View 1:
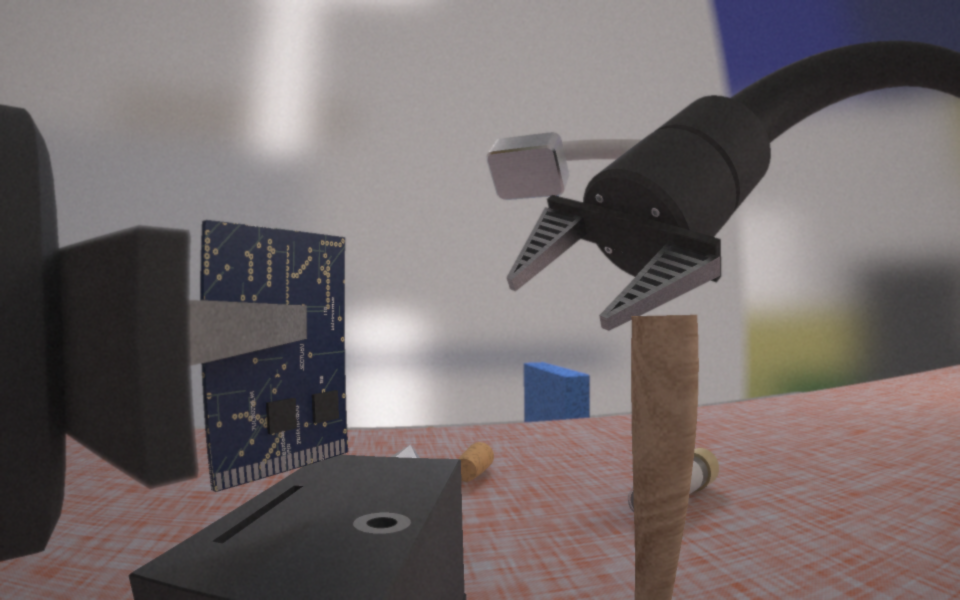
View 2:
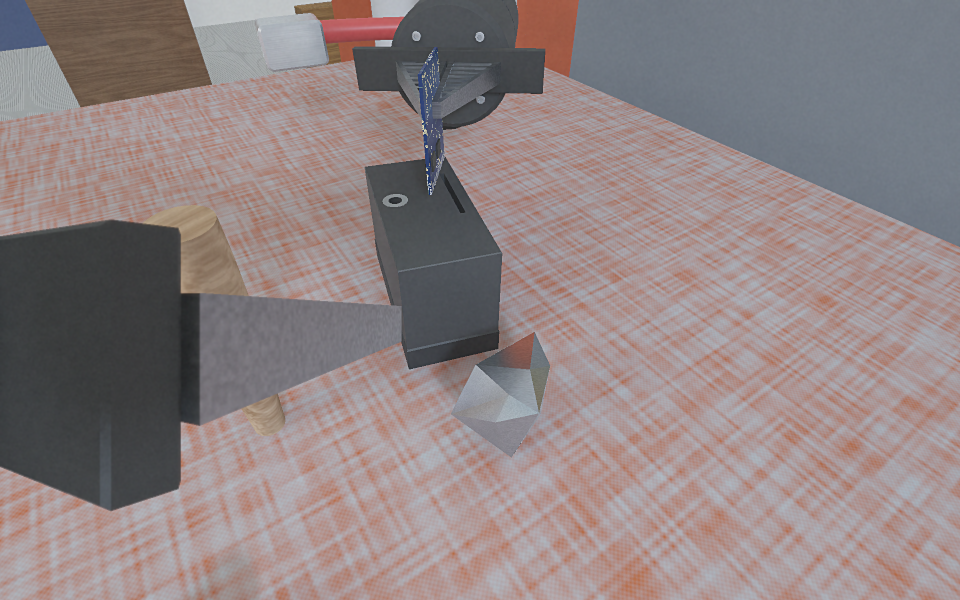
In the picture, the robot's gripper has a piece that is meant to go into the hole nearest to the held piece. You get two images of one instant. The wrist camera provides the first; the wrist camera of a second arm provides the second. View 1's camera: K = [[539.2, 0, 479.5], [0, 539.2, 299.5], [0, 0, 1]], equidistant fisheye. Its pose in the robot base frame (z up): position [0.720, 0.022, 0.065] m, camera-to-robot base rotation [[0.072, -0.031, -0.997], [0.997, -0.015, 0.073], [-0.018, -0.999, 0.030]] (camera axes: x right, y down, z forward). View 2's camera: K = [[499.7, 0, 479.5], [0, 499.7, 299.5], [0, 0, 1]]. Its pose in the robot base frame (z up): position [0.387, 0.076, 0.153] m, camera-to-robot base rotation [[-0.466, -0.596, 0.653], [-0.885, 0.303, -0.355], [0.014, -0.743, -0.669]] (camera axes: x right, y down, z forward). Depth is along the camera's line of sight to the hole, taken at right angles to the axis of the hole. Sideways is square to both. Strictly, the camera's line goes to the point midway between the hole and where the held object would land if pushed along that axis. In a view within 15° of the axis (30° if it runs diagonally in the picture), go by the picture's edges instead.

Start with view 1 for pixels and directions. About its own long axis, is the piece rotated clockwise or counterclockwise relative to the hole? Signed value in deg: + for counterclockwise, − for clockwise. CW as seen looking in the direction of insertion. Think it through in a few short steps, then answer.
Across its leading end, its midline runs from (213, 491) to (345, 452)
Matched to the hole, that would run from (242, 499) to (319, 448)
So it's rolled about 23° clockwise
=> -23
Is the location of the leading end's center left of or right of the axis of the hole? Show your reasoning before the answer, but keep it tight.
Leading end at (286, 470), hole at (263, 510)
Gap along the axis ≈ 10.9 mm
Pushed straight in, it lands at (290, 514)
Its miss has a component of 26.7 px right
Scale that way ≈ 4.13 px/mm
Offset = 26.7 / 4.13 = 6.5 mm
=> Right
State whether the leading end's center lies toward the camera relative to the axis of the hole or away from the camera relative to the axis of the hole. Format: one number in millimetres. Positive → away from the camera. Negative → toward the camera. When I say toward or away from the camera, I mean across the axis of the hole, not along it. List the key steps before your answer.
View 1: leading end at (286, 470), hole at (263, 510)
View 2: leading end at (437, 175), hole at (451, 192)
Let g be the gap along the axis, d the offset away from view 1's camera, and s the offset to the right in view 1
s ≈ 6.5 mm
In view 1 it looks 8.9 mm out along the axis: 0.94 g + 0.34 d - 0.01 s = 8.9
In view 2 it looks -7.2 mm across the axis (right is positive): 0.69 d - 0.73 s = -7.2
Solving: g = 10.8 mm, d = -3.6 mm
=> -3.6
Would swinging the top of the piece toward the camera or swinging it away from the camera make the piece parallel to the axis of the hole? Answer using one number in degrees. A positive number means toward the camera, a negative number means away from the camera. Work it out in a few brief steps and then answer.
If it were straight, the piece would be seen about 74° from end-on
It's seen about 72° from end-on
Its top leans 74 - 72 = 2° toward the camera, so its leading end points away from the camera
=> -2
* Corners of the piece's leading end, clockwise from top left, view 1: (211, 490), (343, 451), (347, 452), (216, 492)
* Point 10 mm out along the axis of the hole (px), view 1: (259, 471)
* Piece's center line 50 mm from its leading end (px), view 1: (280, 251)
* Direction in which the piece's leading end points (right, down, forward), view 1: [0.00, 1.00, 0.00]
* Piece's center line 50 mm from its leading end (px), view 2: (429, 71)
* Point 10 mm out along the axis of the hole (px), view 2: (451, 174)
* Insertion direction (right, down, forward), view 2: [-0.01, 0.74, 0.67]
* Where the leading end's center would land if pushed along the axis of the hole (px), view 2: (438, 194)
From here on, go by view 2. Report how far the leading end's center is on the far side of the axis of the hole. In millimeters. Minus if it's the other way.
-1.7
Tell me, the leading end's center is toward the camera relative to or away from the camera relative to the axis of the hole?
Toward
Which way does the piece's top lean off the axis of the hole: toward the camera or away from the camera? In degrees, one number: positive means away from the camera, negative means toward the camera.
1
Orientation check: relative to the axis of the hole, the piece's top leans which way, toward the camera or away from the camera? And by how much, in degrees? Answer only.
Away, 1°
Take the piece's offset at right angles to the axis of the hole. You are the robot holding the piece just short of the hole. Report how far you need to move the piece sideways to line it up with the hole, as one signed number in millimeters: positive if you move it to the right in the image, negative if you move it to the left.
+7.2 mm
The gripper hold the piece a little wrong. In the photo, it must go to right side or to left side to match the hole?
Right side
